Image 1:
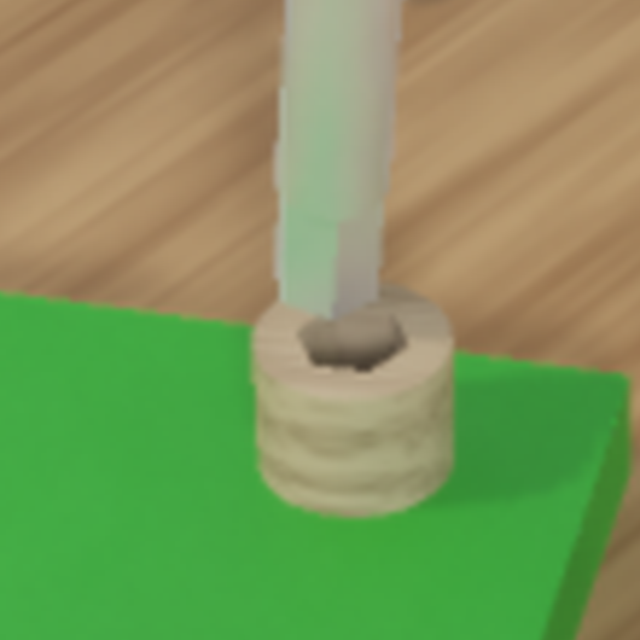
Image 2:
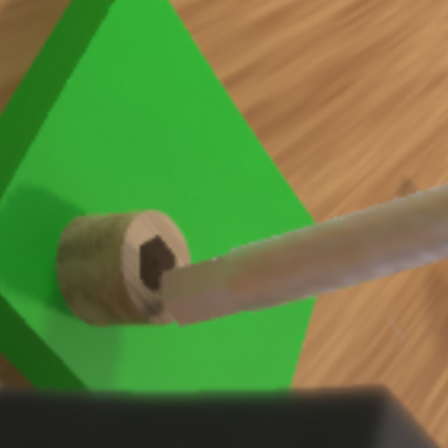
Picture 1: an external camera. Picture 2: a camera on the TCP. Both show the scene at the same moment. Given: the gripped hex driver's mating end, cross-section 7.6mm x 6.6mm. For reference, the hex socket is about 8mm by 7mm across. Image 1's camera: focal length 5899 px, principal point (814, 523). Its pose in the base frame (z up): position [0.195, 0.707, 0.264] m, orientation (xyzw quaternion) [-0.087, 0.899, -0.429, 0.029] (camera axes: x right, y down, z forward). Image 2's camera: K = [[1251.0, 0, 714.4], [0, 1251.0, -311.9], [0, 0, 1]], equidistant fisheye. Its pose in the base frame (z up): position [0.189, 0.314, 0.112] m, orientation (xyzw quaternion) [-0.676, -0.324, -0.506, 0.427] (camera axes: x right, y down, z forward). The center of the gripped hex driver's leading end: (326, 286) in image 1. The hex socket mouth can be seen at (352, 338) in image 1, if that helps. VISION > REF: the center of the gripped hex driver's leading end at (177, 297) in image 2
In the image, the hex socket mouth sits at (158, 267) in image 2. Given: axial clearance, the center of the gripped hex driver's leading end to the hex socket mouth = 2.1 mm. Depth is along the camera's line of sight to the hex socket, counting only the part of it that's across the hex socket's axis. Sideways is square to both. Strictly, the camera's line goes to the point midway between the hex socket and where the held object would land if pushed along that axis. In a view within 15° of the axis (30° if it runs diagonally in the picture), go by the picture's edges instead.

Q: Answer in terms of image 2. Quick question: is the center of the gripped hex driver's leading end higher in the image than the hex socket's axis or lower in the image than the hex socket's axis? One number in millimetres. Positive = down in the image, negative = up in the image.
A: 3.7
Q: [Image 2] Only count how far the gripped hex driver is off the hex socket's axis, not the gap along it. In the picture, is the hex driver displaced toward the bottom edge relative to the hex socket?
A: Yes
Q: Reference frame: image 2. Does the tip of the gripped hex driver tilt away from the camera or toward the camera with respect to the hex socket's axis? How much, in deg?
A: 0 deg
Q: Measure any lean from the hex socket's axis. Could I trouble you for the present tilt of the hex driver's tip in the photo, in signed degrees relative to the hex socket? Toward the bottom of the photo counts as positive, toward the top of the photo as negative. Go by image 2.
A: +9°
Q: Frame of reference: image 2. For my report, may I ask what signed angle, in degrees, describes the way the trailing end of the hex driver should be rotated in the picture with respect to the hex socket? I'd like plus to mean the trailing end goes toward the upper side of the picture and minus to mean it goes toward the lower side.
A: -9°
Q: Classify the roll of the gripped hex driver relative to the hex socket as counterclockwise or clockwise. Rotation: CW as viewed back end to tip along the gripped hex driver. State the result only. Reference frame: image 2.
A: Clockwise
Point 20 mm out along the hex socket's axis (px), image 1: (344, 98)
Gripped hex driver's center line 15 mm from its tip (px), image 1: (336, 126)
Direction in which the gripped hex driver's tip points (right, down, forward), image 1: [-0.10, 0.68, 0.73]
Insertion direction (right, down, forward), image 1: [-0.02, 0.78, 0.63]
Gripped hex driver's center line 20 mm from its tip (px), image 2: (318, 259)
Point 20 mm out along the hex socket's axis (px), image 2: (302, 256)
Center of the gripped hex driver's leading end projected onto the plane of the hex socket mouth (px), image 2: (162, 298)
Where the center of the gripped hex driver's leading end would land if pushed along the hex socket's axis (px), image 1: (327, 310)
